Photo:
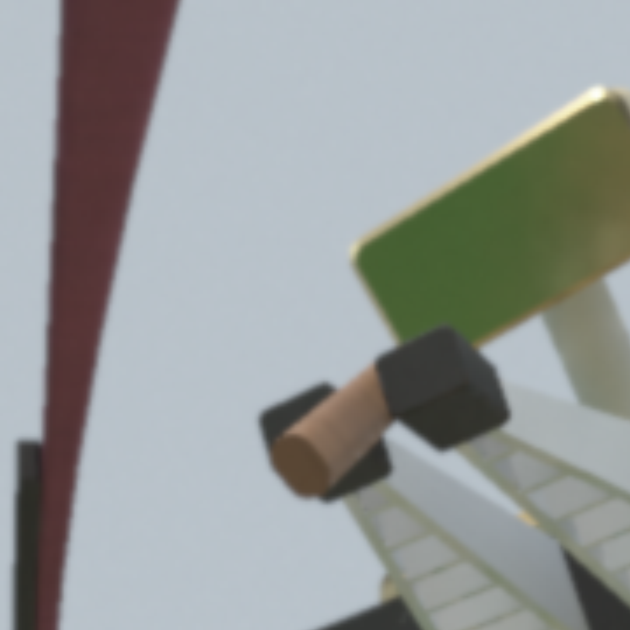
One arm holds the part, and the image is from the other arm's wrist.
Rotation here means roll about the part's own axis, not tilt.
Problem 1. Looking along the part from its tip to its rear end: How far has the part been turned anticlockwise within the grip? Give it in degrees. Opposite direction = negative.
12
